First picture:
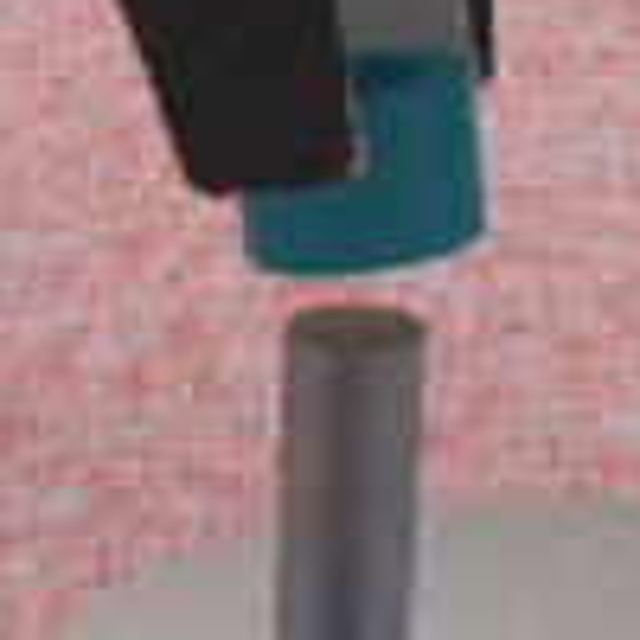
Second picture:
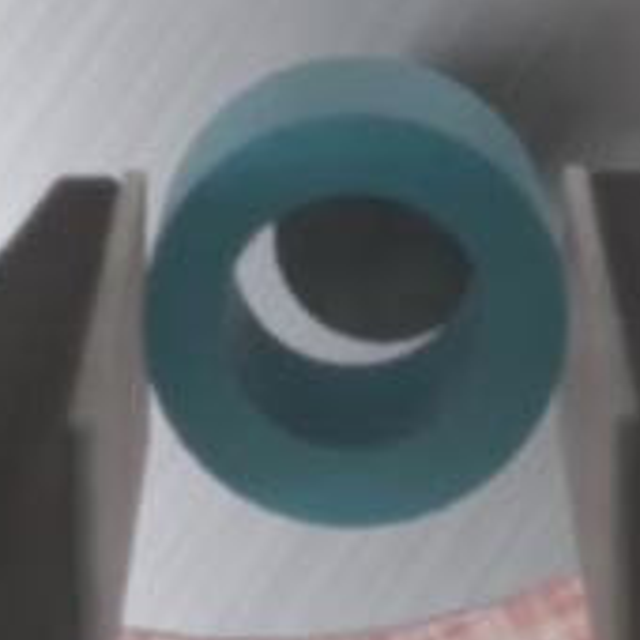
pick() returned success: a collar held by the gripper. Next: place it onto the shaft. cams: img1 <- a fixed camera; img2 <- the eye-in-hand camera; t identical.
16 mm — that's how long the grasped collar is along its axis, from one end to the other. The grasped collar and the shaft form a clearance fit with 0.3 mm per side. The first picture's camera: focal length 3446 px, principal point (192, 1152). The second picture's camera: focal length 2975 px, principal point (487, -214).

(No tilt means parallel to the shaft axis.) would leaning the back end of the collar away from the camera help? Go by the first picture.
no

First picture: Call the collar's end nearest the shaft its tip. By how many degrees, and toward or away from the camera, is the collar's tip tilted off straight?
3 degrees, toward the camera.

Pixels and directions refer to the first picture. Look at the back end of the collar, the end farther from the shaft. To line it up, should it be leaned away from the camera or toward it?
Toward it

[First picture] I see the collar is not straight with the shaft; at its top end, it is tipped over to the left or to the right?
It is tipped to the left.

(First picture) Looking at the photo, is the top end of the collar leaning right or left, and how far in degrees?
Left, 9°

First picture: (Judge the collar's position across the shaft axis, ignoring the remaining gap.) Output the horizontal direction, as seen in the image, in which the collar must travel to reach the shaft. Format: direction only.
left

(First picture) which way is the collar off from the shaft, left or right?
right

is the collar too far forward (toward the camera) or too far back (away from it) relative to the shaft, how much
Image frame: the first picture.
too far back, 1.5 mm

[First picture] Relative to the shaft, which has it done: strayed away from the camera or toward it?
away

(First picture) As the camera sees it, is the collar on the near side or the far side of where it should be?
the far side
